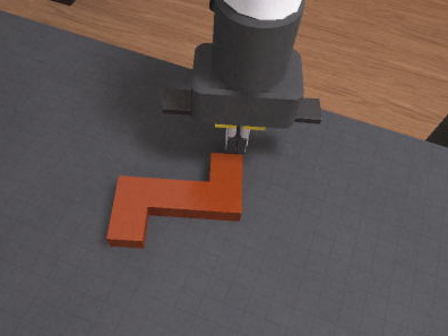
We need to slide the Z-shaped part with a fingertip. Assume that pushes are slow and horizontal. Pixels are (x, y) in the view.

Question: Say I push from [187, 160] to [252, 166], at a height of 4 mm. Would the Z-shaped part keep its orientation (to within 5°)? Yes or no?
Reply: No
